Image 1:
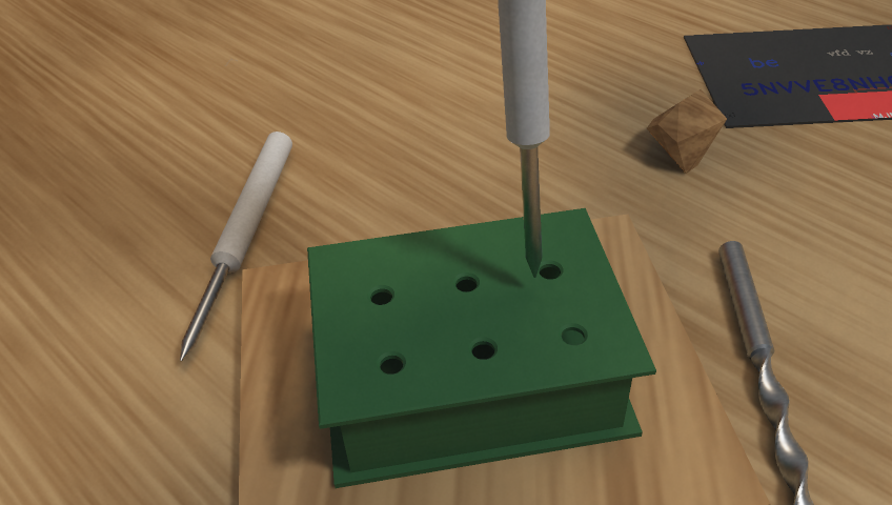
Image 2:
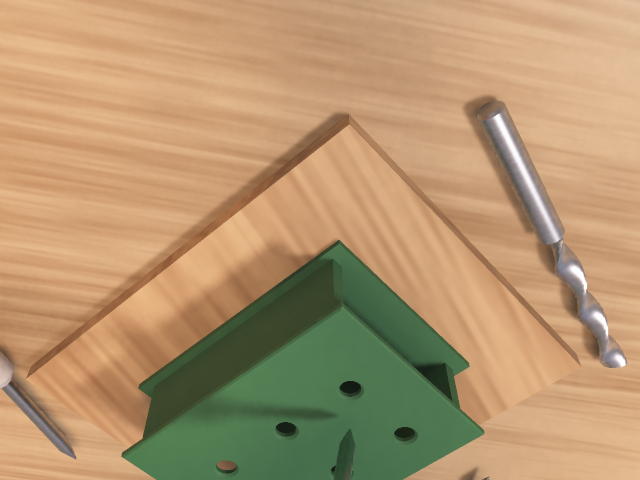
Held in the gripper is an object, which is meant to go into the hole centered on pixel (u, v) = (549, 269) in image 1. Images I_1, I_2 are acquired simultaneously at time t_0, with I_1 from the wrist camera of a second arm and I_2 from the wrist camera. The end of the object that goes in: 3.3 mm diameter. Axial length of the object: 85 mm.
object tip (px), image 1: [534, 277]
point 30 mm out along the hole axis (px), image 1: [557, 157]
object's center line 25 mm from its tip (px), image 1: [529, 169]
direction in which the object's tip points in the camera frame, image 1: [0.10, 0.82, 0.57]
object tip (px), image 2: [349, 429]
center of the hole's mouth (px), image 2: [350, 390]
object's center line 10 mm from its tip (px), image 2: [344, 463]
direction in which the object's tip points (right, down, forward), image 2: [0.14, -0.46, 0.87]
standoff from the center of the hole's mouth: 4 mm
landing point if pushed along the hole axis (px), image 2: [349, 414]
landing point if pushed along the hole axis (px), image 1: [534, 290]
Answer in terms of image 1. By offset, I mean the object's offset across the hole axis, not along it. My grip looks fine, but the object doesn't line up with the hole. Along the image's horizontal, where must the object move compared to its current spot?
To the right of it.
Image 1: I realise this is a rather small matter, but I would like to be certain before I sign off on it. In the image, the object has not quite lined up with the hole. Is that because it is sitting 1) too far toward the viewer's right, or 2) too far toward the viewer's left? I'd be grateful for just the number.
2
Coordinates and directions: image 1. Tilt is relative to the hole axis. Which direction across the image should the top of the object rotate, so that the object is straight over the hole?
Right
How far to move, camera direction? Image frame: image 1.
6 mm away from the camera.
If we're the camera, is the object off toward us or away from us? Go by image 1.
toward us
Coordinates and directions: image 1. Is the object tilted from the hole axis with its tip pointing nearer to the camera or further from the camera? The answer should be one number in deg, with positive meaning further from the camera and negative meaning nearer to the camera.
-9.2
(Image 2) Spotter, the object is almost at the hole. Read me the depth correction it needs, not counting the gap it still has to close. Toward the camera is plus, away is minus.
+7 mm
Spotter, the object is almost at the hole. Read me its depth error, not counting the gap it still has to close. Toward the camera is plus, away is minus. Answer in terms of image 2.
-7 mm
